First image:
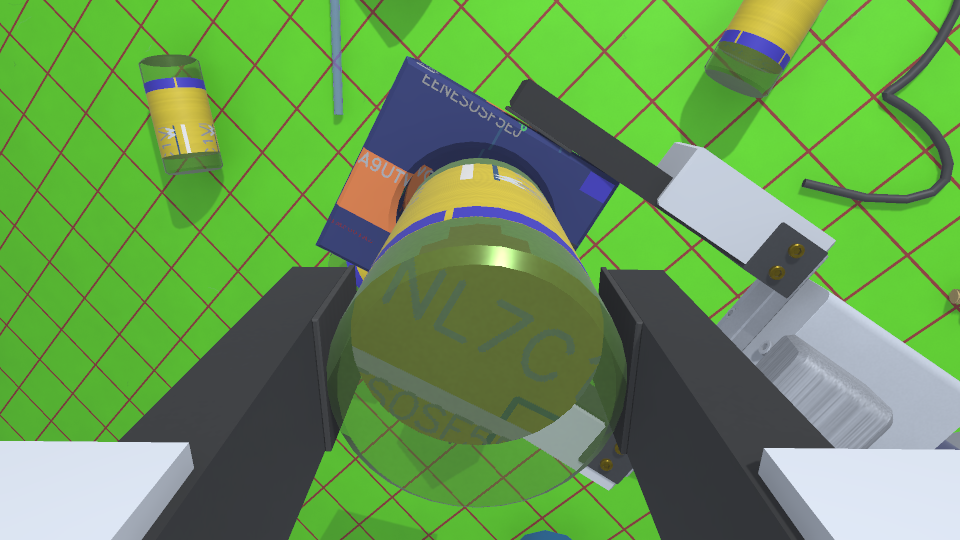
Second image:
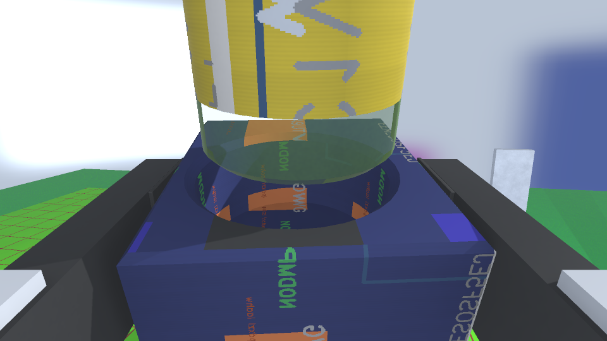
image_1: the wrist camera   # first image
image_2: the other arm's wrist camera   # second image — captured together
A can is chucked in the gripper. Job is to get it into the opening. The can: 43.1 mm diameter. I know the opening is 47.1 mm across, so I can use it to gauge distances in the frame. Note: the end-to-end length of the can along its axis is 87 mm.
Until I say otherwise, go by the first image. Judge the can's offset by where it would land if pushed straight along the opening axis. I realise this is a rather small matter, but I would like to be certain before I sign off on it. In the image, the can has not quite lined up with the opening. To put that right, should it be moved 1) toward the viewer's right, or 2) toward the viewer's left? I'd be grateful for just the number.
2
